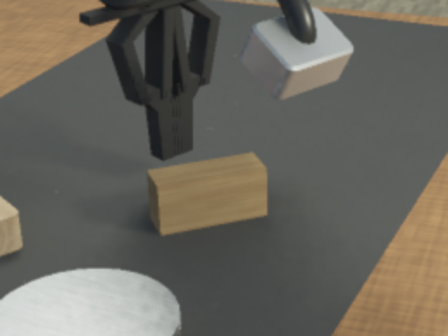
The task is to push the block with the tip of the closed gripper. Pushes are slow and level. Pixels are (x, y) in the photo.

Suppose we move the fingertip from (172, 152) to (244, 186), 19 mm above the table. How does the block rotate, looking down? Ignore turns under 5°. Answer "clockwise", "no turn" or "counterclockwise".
clockwise
